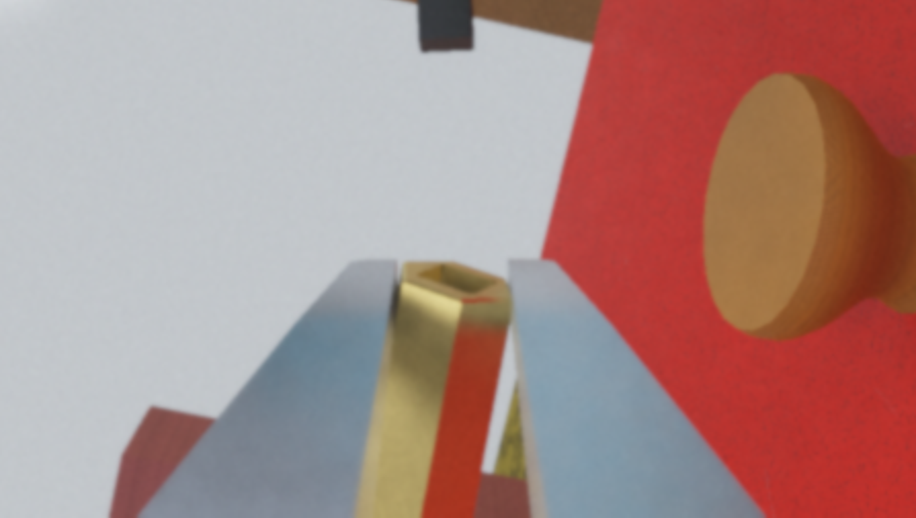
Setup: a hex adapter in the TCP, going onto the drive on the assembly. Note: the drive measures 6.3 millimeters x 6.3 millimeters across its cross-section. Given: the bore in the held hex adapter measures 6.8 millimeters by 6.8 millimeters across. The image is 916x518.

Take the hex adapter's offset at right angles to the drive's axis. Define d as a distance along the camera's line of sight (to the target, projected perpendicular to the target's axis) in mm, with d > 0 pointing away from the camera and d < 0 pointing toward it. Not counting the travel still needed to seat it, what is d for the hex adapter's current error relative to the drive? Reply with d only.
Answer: -2
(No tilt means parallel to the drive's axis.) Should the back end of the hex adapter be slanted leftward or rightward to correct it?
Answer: It should be slanted rightward.
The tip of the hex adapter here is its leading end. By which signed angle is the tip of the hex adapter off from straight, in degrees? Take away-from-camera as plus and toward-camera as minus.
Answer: -17°
